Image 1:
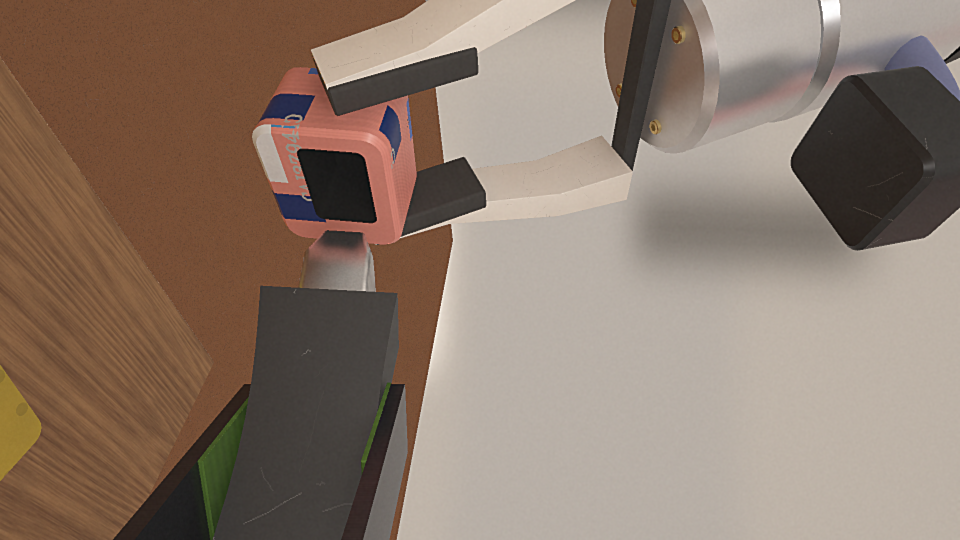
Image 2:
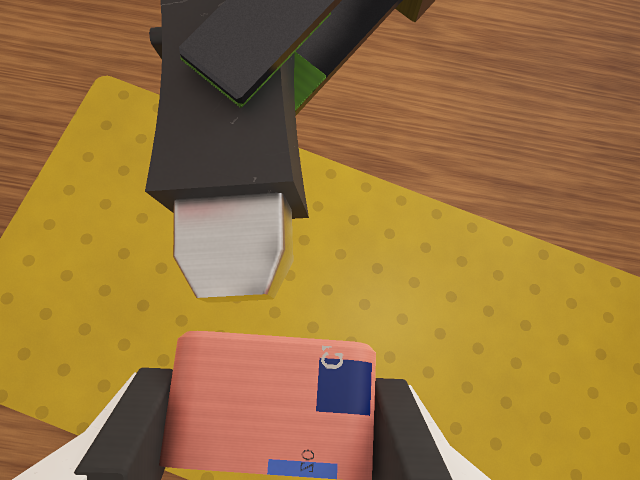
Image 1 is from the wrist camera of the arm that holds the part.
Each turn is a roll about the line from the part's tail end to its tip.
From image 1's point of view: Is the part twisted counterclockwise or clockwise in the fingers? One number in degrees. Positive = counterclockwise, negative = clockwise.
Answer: -6
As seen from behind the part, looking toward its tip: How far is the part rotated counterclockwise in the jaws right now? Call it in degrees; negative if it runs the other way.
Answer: -6
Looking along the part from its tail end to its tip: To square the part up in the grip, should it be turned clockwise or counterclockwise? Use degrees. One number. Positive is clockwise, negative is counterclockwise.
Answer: -6
